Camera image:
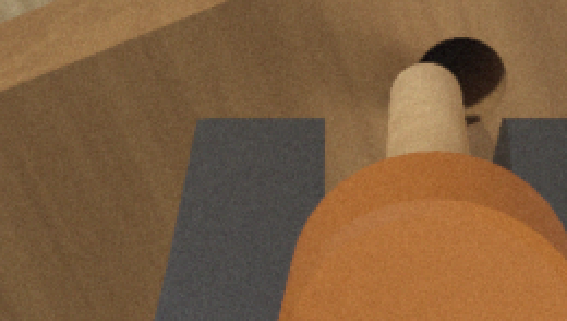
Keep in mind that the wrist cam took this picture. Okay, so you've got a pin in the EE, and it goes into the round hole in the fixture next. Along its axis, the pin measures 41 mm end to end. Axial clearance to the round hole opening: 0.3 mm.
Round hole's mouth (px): (459, 82)
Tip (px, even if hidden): (425, 95)
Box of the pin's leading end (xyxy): [400, 70, 450, 120]
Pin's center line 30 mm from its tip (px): (431, 253)
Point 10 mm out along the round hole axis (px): (475, 137)
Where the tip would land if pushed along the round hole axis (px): (425, 93)

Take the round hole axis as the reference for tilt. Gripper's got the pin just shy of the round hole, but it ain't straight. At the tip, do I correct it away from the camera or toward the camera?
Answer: Toward

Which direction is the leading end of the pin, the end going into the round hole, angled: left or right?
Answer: right
